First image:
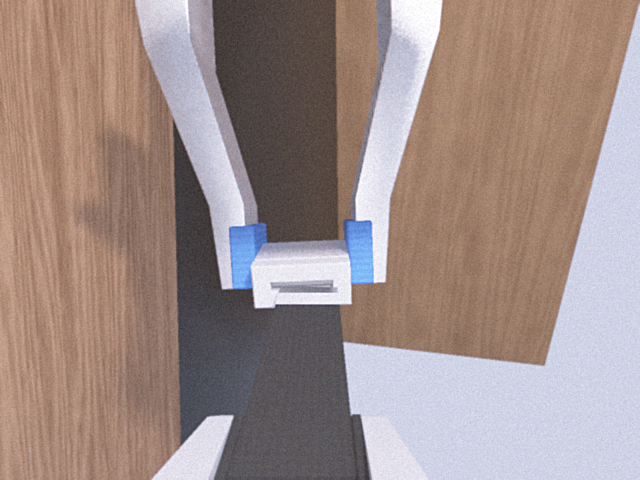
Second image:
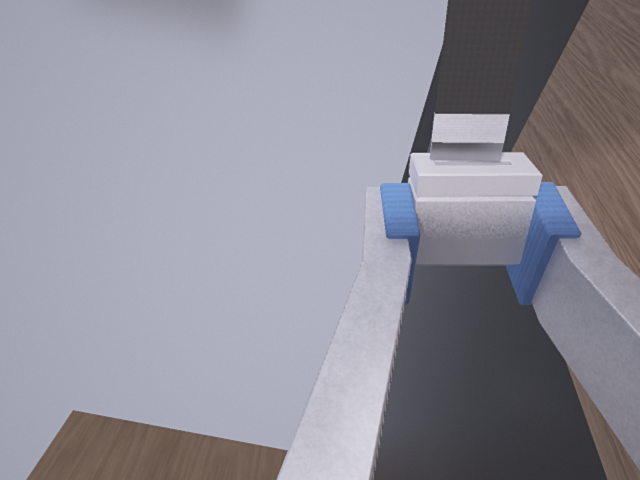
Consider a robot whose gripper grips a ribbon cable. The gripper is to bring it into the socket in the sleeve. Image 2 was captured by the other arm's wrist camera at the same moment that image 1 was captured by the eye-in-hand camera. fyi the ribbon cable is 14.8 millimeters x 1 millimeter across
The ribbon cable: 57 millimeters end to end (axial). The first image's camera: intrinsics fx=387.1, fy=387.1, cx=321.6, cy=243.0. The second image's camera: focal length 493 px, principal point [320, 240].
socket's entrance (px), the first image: [301, 286]
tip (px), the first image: [308, 289]
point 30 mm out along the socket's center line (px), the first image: [293, 347]
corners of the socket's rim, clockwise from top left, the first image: [269, 283], [332, 280], [333, 288], [270, 291]
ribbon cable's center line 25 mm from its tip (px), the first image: [304, 337]
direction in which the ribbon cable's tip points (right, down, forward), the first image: [0.00, -0.26, 0.96]
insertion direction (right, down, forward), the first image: [0.00, -0.26, 0.96]
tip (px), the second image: [464, 159]
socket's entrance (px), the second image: [473, 162]
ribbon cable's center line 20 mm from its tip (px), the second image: [479, 63]
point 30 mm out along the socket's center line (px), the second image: [499, 9]
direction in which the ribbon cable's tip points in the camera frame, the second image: [0.01, 0.84, 0.54]
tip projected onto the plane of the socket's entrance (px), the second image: [464, 161]
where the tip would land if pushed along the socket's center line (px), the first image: [308, 288]
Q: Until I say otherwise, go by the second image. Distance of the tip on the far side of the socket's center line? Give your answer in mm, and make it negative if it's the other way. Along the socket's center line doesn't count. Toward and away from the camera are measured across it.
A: 0.1
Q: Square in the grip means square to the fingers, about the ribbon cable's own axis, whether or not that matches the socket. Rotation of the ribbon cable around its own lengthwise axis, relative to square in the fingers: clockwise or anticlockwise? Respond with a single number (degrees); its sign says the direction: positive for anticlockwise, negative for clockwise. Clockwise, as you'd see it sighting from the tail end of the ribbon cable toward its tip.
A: 0
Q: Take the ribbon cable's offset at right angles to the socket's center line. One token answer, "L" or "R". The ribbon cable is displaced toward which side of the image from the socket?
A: L
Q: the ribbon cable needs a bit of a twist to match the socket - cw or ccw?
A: ccw
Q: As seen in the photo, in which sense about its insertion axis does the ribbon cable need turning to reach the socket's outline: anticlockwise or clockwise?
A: anticlockwise
